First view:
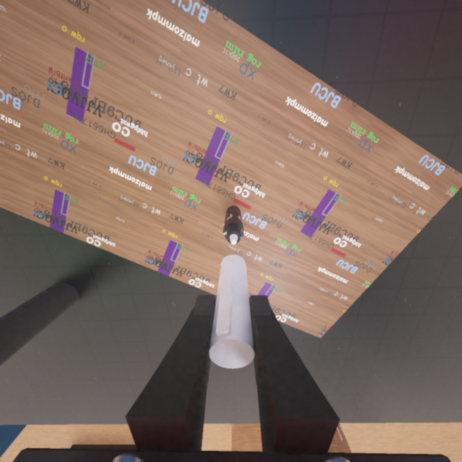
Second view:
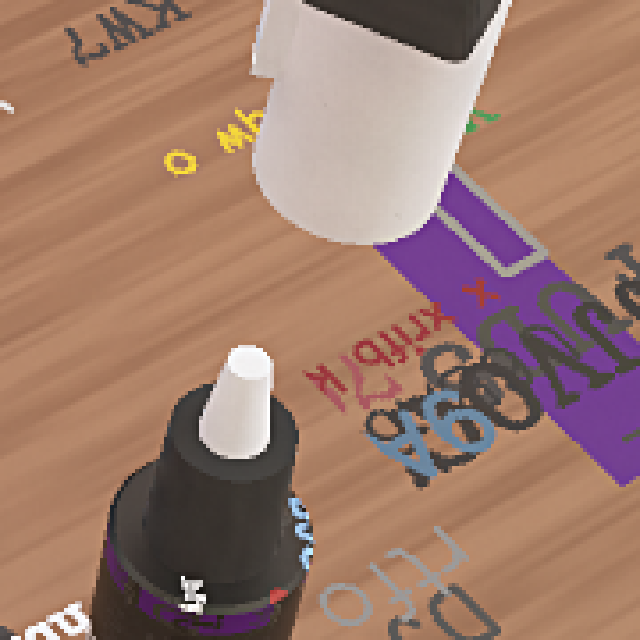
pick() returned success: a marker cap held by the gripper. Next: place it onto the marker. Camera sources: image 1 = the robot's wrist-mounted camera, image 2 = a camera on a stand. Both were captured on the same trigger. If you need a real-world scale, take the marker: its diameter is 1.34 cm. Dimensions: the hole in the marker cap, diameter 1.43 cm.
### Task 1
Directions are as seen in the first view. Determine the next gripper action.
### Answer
Swing the marker cap's tail end 3° to the near side, pivoting on its leading end. Shift the marker cap 4.6 mm to the near side. Then guide it straight on.
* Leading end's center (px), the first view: [233, 265]
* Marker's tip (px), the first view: [233, 242]
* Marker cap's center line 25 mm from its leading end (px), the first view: [232, 292]
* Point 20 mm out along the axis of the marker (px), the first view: [233, 253]
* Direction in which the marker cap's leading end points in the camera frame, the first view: [0.02, -0.39, 0.92]
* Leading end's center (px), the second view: [346, 173]
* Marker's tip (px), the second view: [249, 362]
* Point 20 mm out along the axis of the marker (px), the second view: [284, 210]
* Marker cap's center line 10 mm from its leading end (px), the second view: [373, 92]
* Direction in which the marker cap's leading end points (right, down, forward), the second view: [-0.14, 0.60, 0.79]
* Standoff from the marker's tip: 27.3 mm
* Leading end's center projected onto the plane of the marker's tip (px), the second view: [294, 385]
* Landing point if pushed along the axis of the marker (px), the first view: [233, 247]
